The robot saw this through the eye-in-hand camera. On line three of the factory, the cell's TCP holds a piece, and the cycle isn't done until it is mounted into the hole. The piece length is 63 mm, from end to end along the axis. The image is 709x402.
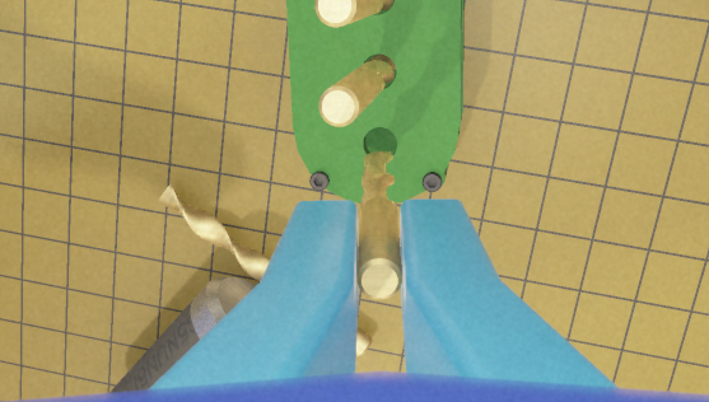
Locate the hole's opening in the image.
(380, 144)
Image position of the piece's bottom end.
(378, 158)
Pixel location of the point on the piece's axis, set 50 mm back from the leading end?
(379, 246)
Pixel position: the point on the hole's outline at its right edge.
(397, 144)
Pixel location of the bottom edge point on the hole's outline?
(379, 161)
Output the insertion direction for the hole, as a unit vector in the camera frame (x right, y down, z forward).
[0.17, -0.30, 0.94]
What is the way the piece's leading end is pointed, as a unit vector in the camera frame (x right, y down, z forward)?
[0.03, -0.37, 0.93]
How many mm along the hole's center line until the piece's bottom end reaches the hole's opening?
Hard to tell when looking along the axis: about 0 to 16 mm. A look from the side would help.
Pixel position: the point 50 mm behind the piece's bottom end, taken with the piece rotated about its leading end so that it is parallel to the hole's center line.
(334, 226)
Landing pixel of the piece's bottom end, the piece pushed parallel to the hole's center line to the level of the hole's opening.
(380, 154)
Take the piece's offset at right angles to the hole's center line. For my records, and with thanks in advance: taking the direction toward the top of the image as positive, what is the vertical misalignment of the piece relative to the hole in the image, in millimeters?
-2.2 mm
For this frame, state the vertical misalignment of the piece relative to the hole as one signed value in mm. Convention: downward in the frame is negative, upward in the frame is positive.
-2.2 mm
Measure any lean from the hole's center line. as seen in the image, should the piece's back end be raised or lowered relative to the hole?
it should be raised.
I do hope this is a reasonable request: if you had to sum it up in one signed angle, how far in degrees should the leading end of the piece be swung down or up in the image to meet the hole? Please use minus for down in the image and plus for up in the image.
-4°
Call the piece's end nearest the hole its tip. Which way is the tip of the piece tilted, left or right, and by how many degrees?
Left, 8 degrees
